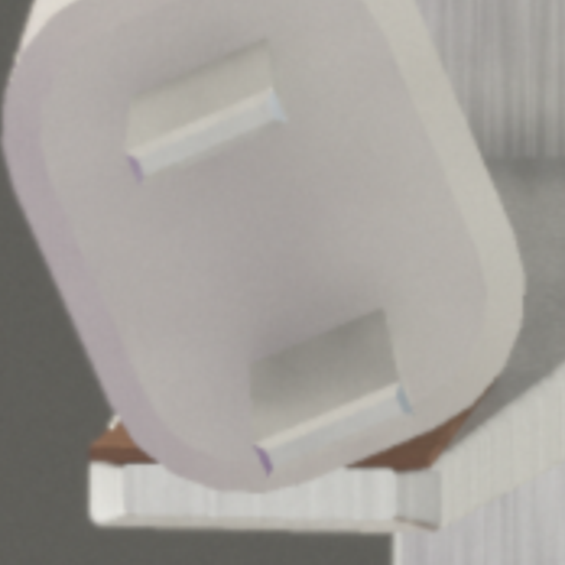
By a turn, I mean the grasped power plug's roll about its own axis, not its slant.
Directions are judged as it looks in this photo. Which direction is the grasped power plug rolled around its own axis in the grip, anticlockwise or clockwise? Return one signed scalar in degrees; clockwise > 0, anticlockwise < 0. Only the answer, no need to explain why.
-23

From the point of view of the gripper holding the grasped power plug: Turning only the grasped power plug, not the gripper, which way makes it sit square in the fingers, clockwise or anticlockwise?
Anticlockwise
